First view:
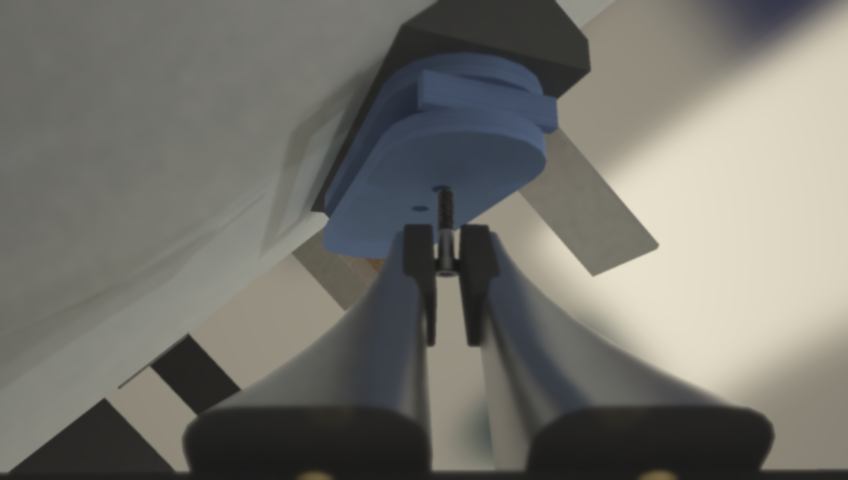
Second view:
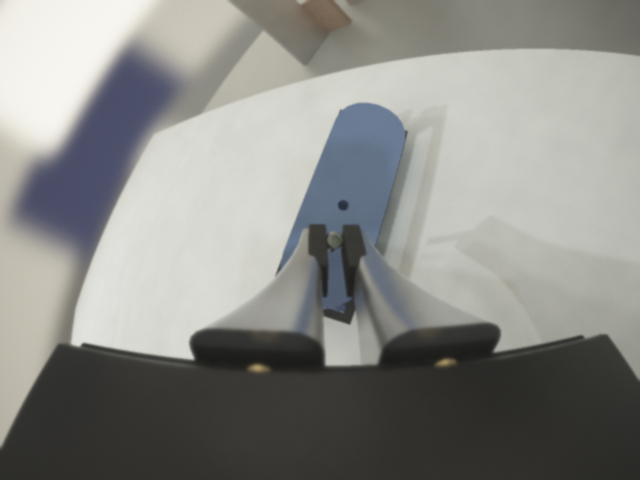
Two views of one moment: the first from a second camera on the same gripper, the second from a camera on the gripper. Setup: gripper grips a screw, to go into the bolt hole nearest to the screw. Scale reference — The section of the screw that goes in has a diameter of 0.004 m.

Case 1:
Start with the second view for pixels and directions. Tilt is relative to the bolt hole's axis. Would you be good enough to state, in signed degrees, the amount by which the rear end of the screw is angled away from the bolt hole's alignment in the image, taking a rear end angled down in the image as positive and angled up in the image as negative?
+5°
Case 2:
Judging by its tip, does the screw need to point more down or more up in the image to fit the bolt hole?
down
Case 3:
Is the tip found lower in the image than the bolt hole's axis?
yes
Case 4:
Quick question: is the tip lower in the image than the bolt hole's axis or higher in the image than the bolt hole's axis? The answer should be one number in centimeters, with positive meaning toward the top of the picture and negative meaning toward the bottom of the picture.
-0.51
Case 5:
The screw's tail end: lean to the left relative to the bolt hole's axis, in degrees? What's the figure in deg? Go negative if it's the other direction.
-1
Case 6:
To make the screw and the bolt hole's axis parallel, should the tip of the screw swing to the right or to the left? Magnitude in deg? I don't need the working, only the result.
1° right
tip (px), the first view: x=446, y=192
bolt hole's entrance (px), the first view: x=441, y=189
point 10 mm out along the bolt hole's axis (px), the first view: x=441, y=228
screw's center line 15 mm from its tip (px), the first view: x=446, y=253
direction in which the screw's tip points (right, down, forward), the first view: [0.01, -0.95, 0.32]
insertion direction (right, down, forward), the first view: [0.00, -0.97, 0.25]
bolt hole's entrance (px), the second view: x=332, y=237
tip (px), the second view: x=331, y=247
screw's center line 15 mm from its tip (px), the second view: x=333, y=242
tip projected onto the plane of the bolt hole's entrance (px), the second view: x=330, y=248
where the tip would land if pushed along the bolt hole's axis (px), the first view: x=445, y=181
